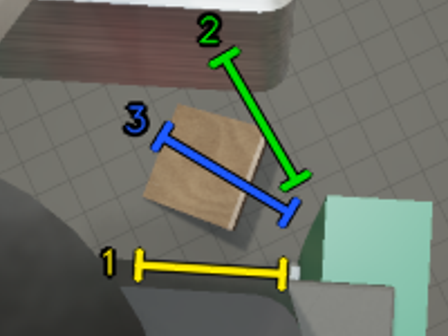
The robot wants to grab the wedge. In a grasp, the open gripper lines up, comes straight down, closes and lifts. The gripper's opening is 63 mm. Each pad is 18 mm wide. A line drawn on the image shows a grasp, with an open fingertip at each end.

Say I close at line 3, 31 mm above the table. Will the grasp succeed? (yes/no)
no
